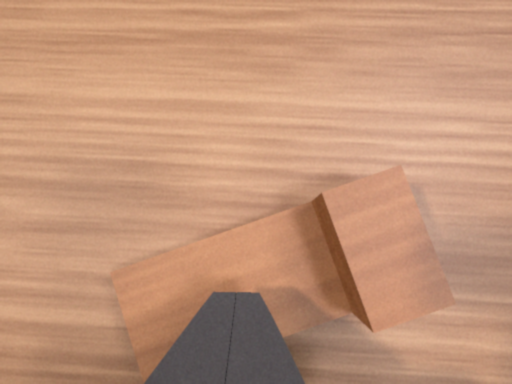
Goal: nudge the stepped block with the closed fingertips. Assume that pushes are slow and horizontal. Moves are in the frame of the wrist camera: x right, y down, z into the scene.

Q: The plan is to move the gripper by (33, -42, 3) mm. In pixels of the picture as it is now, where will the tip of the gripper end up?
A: (341, 167)

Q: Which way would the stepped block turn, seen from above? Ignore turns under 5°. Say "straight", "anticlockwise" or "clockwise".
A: clockwise
